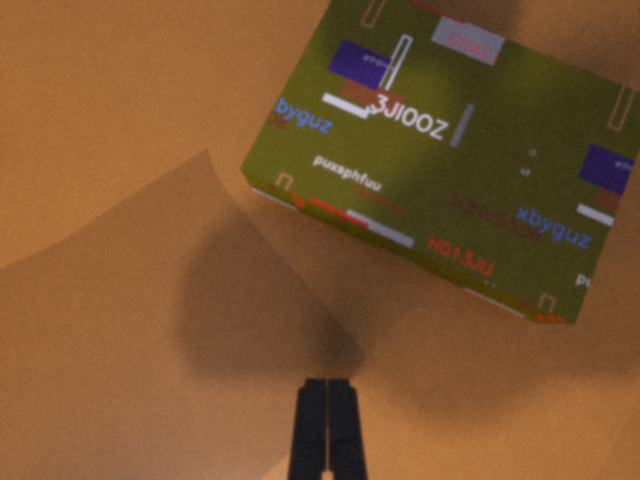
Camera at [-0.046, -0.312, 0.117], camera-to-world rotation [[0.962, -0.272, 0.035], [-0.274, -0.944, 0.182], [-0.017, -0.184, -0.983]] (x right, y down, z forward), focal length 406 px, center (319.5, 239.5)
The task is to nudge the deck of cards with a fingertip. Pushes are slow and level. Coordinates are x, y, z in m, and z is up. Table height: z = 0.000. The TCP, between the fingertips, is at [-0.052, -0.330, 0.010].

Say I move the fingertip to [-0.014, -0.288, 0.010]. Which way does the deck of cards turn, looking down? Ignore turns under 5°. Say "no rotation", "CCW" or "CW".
no rotation
